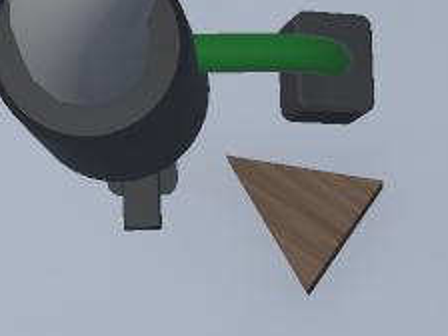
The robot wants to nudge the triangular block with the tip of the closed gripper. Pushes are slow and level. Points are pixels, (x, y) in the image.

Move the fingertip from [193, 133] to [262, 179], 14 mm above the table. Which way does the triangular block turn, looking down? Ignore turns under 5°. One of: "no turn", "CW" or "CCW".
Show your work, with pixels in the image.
In the image, it goes mostly right.
The center of mass is at [305, 212].
The push's line passes through the center of mass.
Pushing right, through the center of mass, slides it with almost no turn.
Answer: no turn
